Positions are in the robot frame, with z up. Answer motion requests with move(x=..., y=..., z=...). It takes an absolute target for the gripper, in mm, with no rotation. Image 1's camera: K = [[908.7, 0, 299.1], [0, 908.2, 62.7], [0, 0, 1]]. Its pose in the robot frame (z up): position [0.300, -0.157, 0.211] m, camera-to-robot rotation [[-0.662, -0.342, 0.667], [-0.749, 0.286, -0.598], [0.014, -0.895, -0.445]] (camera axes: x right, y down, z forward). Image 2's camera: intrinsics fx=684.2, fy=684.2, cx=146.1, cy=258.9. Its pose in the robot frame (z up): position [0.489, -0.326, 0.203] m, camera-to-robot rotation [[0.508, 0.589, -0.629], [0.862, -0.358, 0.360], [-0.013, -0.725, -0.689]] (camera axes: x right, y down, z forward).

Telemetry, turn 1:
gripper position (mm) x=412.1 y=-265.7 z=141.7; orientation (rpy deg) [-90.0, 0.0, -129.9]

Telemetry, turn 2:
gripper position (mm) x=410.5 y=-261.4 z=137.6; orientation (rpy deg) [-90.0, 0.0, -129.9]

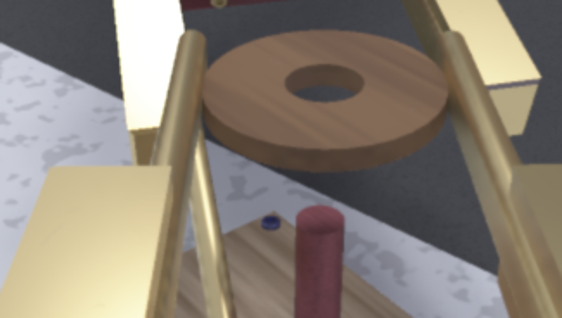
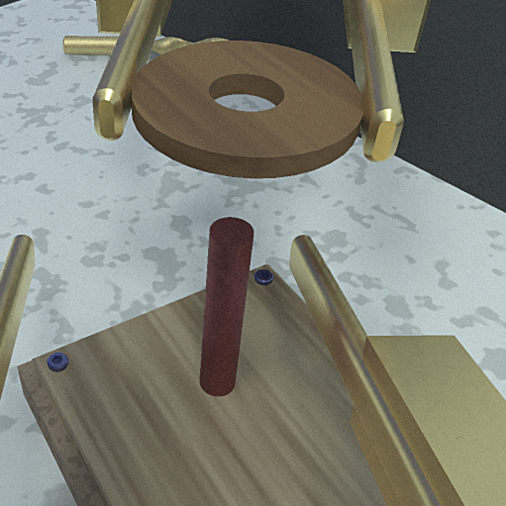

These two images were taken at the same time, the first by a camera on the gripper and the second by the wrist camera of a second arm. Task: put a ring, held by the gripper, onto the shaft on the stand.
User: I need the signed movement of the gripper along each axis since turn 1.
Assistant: x=-1.6 y=4.3 z=-4.1
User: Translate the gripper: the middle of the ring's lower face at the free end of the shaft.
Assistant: move(x=412.9, y=-263.5, z=110.7)
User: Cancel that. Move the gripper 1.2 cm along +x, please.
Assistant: move(x=422.5, y=-261.4, z=137.6)
